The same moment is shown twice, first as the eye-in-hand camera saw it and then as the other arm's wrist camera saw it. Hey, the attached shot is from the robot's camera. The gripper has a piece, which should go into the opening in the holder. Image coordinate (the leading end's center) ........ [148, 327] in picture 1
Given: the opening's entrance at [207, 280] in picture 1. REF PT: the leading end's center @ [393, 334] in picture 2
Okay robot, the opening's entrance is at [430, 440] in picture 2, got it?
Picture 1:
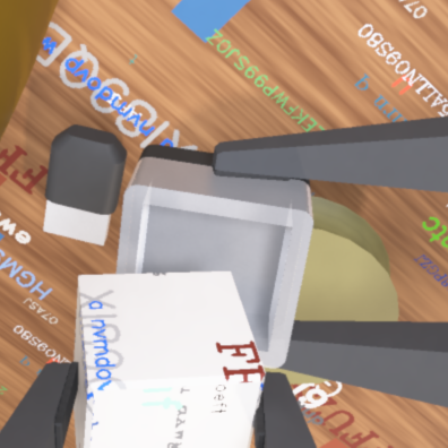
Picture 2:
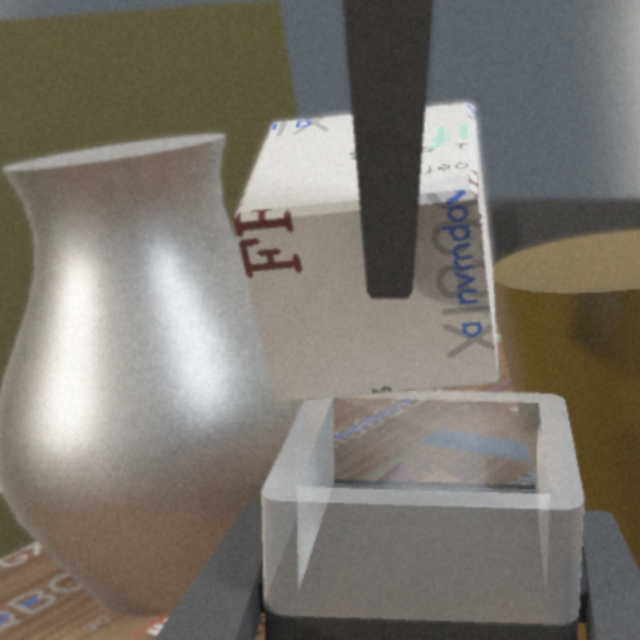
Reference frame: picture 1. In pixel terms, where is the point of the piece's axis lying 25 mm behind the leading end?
[167, 424]

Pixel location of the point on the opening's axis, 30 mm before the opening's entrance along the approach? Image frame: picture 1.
[193, 365]

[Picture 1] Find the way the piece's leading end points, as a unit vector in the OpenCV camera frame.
[-0.18, -0.50, 0.85]

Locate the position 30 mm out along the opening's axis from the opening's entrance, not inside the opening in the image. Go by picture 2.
[433, 231]

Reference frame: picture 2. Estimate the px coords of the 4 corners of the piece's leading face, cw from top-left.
[310, 292], [487, 275], [492, 383], [285, 402]

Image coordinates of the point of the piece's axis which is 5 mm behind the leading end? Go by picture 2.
[388, 305]

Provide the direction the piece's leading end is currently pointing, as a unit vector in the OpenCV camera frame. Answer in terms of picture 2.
[0.11, 0.87, 0.48]

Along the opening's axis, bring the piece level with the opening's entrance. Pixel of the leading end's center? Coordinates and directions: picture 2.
[393, 411]

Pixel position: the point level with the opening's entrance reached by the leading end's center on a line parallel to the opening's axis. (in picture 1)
[156, 296]

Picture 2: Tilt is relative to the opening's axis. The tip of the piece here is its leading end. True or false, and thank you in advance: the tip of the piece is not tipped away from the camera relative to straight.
False

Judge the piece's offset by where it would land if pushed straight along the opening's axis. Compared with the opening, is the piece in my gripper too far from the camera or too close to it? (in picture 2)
It's too far from the camera.

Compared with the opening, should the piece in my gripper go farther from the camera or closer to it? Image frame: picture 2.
It should go closer to the camera.

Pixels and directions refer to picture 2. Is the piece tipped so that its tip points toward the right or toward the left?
Its tip points toward the right.

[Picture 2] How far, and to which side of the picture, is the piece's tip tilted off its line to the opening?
8° to the right

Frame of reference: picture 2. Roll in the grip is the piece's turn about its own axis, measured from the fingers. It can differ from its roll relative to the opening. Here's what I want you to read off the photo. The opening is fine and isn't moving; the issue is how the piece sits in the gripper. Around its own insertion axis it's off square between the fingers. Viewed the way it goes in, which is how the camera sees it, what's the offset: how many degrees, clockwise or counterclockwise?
5 degrees clockwise

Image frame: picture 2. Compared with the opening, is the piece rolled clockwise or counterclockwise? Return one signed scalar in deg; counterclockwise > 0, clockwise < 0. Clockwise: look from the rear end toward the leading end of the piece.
+1

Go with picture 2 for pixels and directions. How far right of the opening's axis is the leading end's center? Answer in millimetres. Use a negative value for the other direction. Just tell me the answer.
-5.4

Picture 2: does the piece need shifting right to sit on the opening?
yes

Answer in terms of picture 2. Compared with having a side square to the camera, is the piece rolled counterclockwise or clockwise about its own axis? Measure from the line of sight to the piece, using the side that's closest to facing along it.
Clockwise
